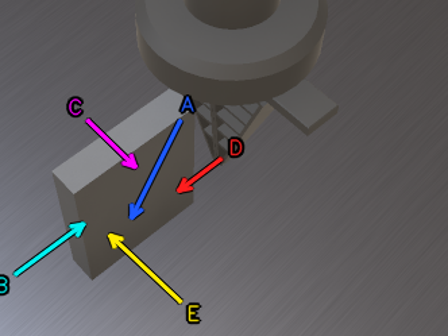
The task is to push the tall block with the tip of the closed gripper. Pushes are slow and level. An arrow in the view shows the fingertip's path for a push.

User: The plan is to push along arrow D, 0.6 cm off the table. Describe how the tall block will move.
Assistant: It slides along with almost no turn.
